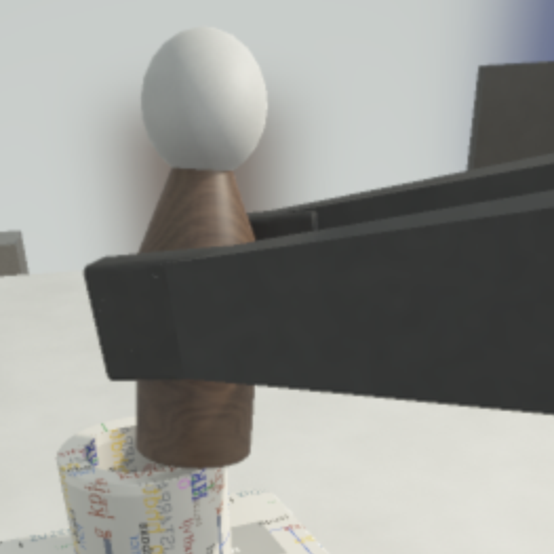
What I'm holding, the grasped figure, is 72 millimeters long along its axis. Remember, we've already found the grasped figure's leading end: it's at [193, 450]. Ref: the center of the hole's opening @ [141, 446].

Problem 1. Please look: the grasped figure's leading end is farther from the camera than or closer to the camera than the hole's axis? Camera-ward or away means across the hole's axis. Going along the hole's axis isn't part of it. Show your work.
Leading end at [193, 450], hole at [141, 446]
Gap along the axis ≈ 3.9 mm
Pushed straight in, it lands at [195, 467]
Its miss has a component of 24.7 px closer to the camera
Scale that way ≈ 1.88 px/mm
Offset = 24.7 / 1.88 = 13.1 mm
Final answer: Closer
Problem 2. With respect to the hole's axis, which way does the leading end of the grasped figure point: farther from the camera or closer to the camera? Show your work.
If it were straight, the grasped figure would be seen about 66° from end-on
It's seen about 71° from end-on
Its back end leans 71 - 66 = 5° farther from the camera, so its leading end points closer to the camera
Final answer: Closer
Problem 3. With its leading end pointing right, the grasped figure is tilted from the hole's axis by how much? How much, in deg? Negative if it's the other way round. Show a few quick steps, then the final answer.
Leading end at [193, 450]
50 mm back along its center line: [201, 180]
If it were straight, that would be at [172, 183]
The difference has a component of 30.7 px right
At about 5.62 px/mm, that's 30.7 / 5.62 = 5.5 mm
Its back end leans asin(5.5 / 50) = 6° that way, so its leading end points left
Final answer: -6
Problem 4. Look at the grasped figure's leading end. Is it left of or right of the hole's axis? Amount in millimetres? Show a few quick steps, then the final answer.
Leading end at [193, 450], hole at [141, 446]
Gap along the axis ≈ 3.9 mm
Pushed straight in, it lands at [195, 467]
Its miss has a component of 51.6 px right
Scale that way ≈ 4.51 px/mm
Offset = 51.6 / 4.51 = 11.4 mm
Final answer: Right, 11.4 mm
